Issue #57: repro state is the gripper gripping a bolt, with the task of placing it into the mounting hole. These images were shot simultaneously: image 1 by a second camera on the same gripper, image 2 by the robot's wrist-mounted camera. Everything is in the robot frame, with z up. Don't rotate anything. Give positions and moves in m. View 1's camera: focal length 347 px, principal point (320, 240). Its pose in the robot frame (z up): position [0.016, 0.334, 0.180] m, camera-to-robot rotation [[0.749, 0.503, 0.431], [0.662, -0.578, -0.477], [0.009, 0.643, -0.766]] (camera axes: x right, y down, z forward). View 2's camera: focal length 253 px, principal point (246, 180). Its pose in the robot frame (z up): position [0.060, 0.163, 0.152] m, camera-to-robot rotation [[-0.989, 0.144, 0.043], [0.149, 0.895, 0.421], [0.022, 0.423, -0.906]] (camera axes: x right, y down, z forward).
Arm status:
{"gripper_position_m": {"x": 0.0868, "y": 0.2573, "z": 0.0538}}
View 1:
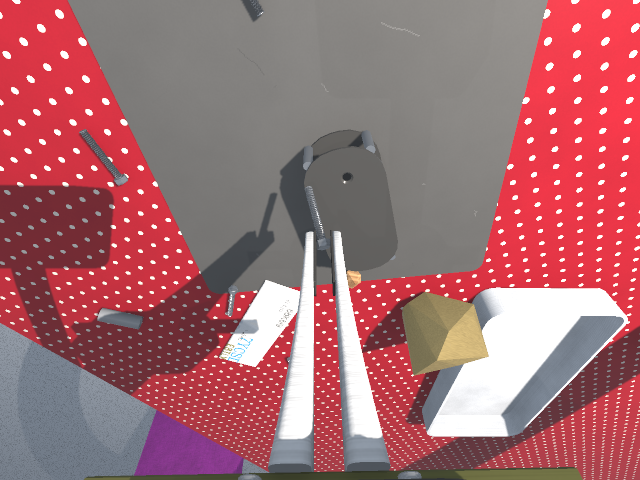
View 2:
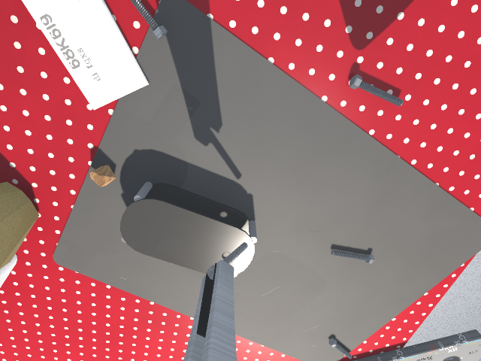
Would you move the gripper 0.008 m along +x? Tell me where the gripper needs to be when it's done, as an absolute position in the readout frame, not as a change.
{"x": 0.0948, "y": 0.2573, "z": 0.0538}
